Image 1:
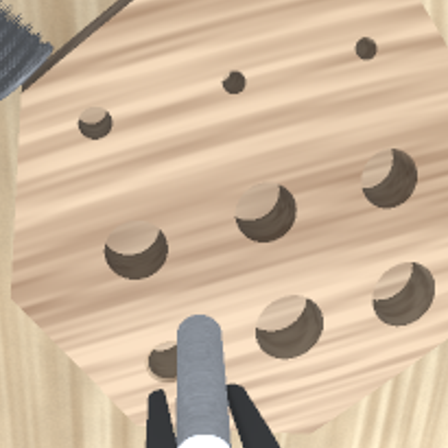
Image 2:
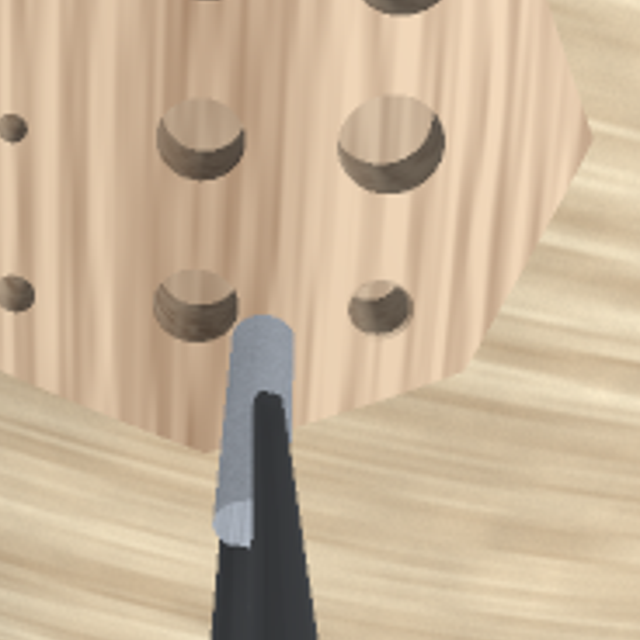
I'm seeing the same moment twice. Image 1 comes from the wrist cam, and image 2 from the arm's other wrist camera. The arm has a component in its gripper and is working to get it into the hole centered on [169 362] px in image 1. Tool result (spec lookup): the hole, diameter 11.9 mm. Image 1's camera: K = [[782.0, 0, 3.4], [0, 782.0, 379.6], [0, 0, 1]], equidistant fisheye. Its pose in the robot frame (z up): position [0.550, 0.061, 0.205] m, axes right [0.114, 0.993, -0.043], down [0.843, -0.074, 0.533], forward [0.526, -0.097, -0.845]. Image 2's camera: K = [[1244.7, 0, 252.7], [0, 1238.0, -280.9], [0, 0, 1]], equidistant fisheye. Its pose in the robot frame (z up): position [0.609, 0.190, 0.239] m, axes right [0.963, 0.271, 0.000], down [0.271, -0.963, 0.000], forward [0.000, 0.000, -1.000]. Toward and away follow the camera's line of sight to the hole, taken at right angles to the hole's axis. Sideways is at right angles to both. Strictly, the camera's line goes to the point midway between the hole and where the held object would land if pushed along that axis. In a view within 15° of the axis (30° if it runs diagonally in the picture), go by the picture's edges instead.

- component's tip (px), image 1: [199, 334]
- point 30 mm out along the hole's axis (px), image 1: [185, 424]
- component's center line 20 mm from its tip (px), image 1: [201, 380]
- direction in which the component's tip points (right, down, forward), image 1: [0.19, -0.54, 0.82]
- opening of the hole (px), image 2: [379, 310]
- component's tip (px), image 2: [263, 338]
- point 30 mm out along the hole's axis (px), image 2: [395, 387]
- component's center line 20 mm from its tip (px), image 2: [258, 411]
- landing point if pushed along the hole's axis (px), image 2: [262, 269]
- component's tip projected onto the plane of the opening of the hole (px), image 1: [180, 282]

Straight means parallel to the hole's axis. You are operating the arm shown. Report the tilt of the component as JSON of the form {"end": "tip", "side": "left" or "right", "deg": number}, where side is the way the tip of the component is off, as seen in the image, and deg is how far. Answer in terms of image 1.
{"end": "tip", "side": "right", "deg": 8}

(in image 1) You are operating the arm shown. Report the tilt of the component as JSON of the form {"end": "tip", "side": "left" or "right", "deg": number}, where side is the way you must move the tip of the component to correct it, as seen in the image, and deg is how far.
{"end": "tip", "side": "left", "deg": 8}

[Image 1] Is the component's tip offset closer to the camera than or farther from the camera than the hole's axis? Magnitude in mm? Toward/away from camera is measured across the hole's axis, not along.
22.7 mm closer

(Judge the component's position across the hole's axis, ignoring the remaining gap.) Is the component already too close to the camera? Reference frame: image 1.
Yes

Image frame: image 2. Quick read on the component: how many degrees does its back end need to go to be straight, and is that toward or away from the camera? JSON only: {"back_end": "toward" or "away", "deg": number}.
{"back_end": "toward", "deg": 8}
